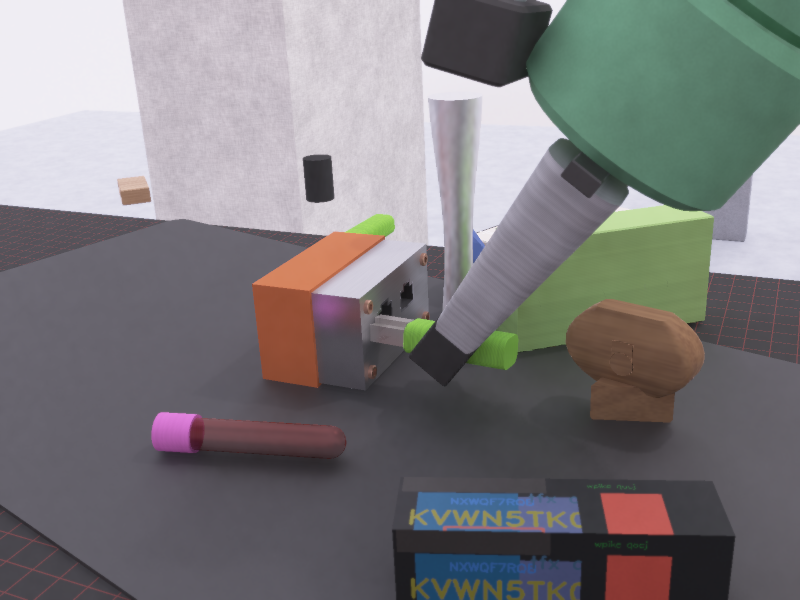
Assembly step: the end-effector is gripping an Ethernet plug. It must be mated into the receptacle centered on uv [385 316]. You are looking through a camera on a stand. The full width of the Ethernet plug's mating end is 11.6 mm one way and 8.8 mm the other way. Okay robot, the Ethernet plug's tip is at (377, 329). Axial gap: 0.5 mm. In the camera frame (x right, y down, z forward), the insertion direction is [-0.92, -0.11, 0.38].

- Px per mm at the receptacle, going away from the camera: 1.0
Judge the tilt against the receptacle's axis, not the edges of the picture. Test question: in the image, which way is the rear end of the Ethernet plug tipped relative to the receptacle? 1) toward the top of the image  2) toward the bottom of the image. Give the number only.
2
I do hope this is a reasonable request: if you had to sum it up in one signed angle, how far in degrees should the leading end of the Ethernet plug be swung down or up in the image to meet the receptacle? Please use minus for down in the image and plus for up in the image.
-2°
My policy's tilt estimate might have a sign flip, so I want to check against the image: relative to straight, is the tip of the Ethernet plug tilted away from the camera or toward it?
The tip is tilted away from the camera.
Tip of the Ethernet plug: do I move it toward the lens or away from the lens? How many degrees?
Toward the lens, 3°
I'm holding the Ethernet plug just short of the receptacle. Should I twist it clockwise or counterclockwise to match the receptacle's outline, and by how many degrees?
Counterclockwise, 9 degrees.
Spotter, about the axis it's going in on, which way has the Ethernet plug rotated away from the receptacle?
Clockwise
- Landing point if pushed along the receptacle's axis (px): (375, 329)
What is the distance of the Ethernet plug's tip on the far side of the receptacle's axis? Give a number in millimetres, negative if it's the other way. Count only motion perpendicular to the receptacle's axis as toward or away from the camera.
-7.5
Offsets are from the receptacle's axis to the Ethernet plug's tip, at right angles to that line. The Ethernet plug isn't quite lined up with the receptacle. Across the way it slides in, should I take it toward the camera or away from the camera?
away
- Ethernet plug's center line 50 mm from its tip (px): (497, 349)
